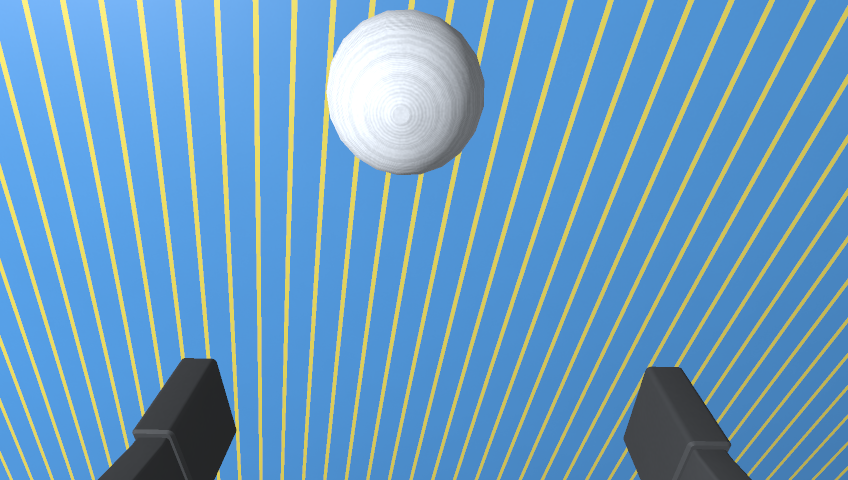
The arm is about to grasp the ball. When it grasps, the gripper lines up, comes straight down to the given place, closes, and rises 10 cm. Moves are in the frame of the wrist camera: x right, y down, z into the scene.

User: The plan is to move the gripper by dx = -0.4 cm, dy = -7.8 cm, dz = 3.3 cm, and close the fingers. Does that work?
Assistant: Yes

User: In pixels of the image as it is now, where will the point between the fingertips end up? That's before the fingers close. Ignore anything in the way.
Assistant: (415, 101)

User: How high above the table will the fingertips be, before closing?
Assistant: 1.8 cm

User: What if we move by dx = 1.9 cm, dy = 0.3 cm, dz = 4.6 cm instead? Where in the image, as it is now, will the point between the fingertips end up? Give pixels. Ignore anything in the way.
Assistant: (486, 359)

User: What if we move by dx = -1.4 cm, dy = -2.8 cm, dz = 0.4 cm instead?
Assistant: (368, 276)

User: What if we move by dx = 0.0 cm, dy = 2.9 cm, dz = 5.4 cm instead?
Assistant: (427, 427)
